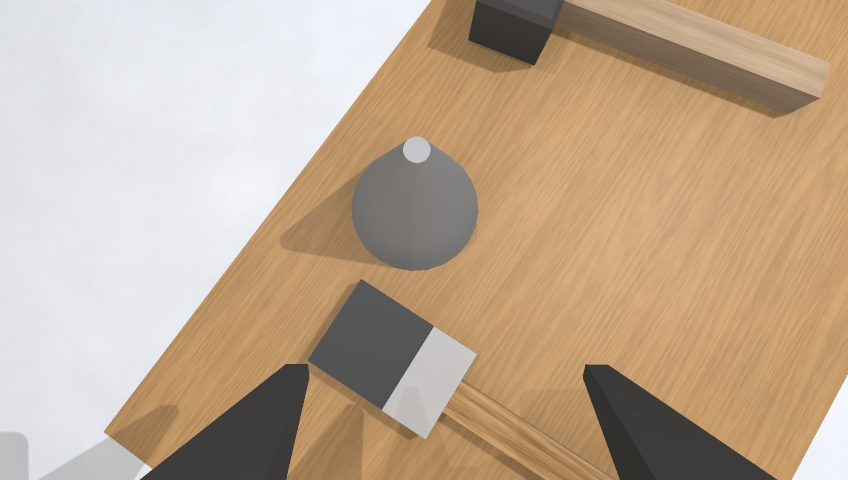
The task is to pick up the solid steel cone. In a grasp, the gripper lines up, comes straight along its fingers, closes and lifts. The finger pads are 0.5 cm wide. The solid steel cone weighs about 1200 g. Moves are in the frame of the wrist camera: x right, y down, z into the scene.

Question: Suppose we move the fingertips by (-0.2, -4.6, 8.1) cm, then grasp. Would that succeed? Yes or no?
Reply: No

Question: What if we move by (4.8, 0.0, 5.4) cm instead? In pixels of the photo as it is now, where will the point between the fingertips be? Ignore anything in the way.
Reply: (562, 331)

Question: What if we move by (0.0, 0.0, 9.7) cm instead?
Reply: (437, 314)

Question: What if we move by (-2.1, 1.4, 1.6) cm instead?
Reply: (379, 399)

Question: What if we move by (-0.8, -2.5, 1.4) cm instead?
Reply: (418, 277)

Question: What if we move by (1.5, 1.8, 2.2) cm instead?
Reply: (489, 405)

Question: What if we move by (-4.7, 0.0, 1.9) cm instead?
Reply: (296, 353)

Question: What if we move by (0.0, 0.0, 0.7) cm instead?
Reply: (446, 363)

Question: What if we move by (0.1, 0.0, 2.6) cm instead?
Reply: (446, 348)
